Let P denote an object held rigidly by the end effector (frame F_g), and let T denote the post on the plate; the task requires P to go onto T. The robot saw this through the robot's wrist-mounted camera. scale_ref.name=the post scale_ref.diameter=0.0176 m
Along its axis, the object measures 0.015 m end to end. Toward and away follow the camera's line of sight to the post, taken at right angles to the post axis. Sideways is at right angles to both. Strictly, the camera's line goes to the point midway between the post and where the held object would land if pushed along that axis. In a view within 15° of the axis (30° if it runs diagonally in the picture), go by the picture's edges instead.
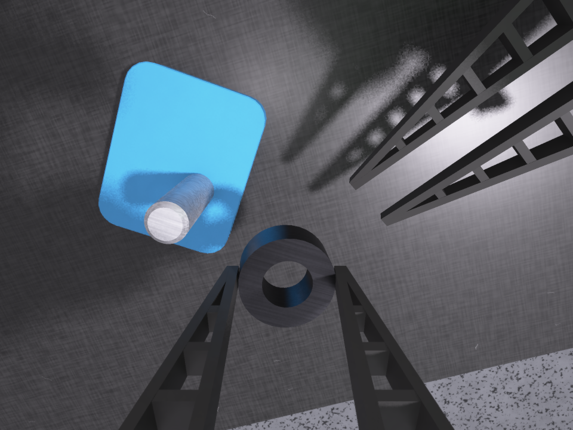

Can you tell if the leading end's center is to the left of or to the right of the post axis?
Right
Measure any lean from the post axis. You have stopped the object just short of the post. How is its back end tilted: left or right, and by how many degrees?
Right, 4.3°
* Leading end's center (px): (284,266)
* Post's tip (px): (165,224)
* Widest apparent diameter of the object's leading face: 89 px
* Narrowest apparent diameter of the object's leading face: 81 px
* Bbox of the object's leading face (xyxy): [239, 224, 328, 306]
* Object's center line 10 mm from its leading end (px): (286,278)
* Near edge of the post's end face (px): (170,209)
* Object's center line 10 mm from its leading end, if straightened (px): (284,278)
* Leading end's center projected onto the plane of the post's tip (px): (284,262)
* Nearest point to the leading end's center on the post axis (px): (161,228)
